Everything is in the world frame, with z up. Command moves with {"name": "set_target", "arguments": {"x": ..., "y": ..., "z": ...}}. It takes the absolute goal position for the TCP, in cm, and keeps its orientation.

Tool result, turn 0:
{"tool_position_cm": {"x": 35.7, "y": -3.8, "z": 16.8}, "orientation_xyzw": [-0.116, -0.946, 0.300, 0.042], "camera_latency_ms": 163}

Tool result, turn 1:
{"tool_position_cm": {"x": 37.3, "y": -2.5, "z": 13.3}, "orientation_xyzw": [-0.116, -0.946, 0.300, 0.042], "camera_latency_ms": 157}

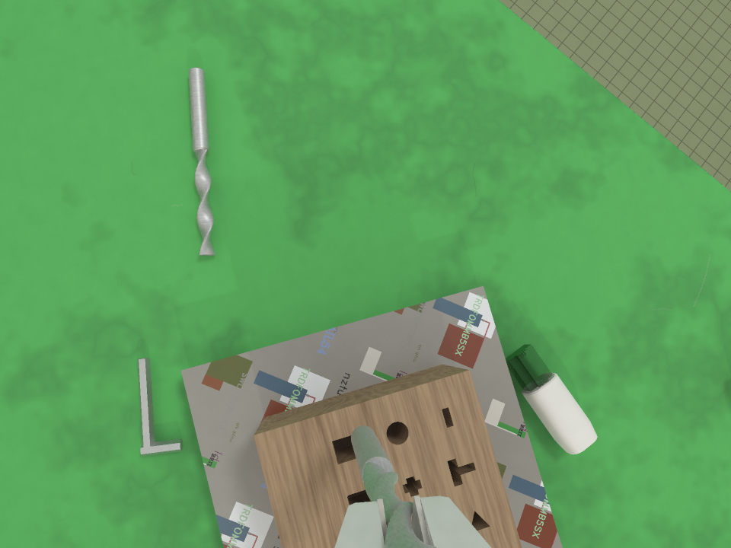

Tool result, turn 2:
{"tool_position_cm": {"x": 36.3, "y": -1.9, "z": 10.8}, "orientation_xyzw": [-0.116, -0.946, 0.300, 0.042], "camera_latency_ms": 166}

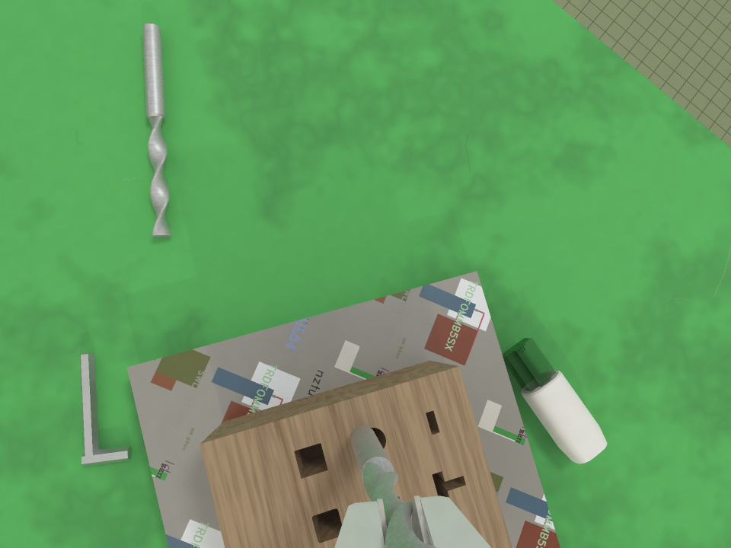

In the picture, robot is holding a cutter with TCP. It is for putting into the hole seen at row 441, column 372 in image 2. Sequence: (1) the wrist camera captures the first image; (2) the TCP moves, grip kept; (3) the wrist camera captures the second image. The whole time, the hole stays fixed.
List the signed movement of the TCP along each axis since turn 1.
{"x": -1.0, "y": 0.6, "z": -2.5}
